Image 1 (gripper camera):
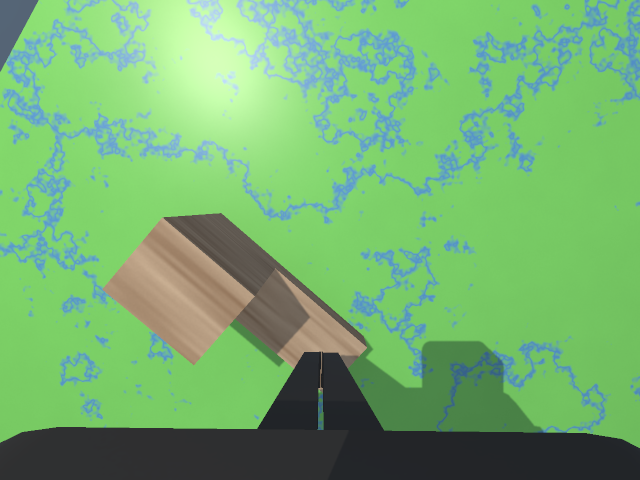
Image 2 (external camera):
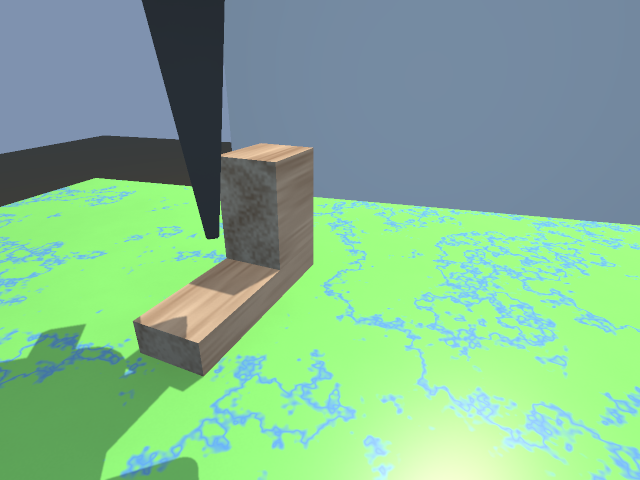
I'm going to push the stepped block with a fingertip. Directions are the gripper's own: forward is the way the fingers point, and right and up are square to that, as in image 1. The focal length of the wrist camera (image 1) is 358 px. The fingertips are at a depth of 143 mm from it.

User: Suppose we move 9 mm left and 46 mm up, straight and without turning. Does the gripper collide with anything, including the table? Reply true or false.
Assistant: false

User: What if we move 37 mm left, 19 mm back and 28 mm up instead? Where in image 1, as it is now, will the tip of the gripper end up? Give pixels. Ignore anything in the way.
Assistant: [214, 299]

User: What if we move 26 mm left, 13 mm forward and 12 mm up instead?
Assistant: [260, 316]

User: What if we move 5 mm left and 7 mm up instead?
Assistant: [309, 338]

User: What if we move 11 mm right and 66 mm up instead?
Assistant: [350, 190]

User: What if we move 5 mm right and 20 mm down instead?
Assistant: [332, 404]

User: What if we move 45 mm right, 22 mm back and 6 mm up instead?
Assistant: [454, 368]
